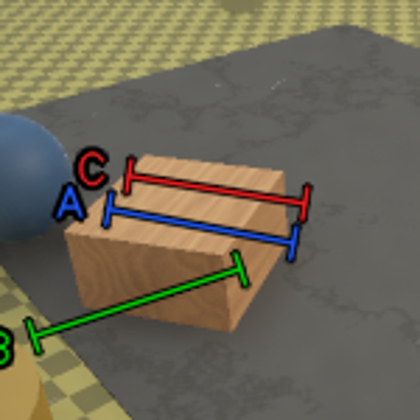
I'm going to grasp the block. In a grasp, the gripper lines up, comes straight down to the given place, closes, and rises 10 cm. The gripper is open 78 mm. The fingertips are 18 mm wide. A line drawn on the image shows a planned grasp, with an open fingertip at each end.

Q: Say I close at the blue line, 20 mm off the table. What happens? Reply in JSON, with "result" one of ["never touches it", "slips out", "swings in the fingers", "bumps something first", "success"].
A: {"result": "success"}
